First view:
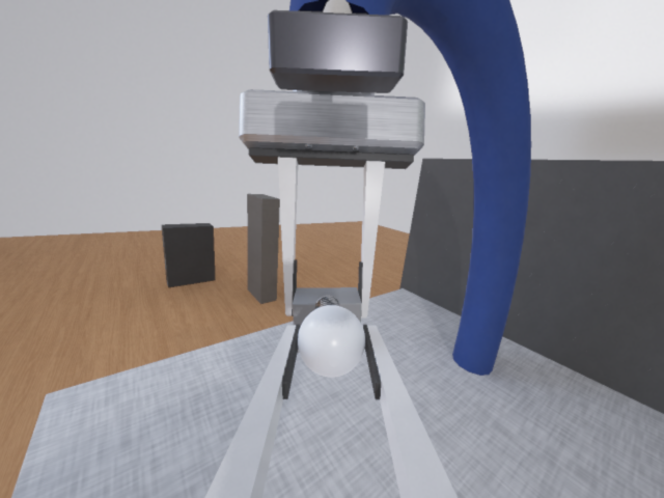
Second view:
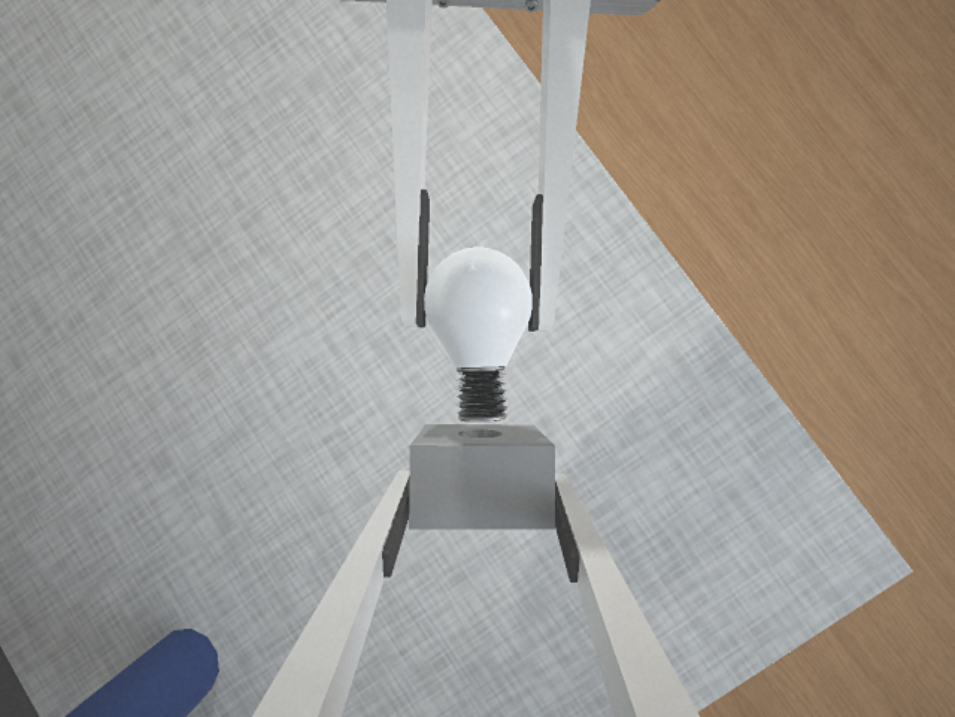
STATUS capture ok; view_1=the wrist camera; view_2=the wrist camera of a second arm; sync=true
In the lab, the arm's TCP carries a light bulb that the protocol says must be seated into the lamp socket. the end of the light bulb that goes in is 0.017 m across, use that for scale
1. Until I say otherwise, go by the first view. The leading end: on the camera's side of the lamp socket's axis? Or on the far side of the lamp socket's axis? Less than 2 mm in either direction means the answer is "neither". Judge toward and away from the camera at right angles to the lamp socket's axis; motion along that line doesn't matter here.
camera's side
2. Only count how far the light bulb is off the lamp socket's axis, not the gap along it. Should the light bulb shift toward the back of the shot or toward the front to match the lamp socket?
Toward the back
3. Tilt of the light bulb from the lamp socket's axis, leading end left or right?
left
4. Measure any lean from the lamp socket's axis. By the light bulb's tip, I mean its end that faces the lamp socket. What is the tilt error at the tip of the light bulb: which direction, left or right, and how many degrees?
Left, 3°
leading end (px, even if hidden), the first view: (327, 306)
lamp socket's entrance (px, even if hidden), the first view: (327, 327)
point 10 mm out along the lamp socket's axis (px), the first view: (327, 335)
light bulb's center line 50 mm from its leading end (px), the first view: (333, 354)
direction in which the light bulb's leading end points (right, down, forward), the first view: [-0.07, -0.25, 0.96]
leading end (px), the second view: (482, 418)
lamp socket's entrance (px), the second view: (480, 433)
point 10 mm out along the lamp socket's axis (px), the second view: (480, 407)
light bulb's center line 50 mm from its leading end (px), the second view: (476, 267)
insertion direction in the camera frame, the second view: [-0.01, 1.00, -0.01]
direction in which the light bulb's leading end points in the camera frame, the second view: [0.04, 1.00, -0.01]
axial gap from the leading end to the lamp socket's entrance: 8.9 mm
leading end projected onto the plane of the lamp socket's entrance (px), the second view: (482, 445)
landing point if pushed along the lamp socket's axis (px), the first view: (327, 300)
